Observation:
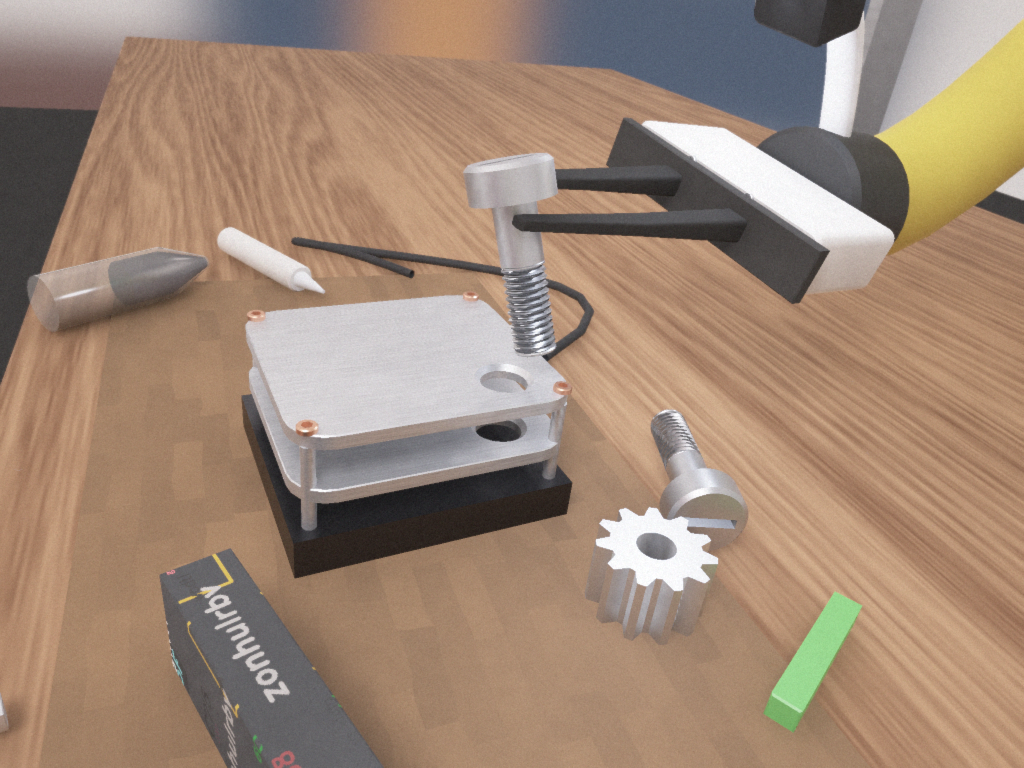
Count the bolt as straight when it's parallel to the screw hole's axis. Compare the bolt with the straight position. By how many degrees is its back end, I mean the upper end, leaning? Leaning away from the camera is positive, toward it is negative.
+8°
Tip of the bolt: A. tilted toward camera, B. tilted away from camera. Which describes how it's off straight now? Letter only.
A
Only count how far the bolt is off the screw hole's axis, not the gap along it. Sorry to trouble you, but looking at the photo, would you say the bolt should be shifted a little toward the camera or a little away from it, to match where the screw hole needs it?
toward
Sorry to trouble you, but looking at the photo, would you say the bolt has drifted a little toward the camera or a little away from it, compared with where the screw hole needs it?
away
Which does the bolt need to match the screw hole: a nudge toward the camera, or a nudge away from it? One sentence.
It needs a nudge toward the camera.
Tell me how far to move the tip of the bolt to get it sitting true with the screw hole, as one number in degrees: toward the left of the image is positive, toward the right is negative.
15°
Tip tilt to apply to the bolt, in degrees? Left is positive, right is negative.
+15°
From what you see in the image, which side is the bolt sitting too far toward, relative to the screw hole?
The right
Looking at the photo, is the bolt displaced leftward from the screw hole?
No
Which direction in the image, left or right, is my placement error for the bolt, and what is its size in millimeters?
Right, 10 mm
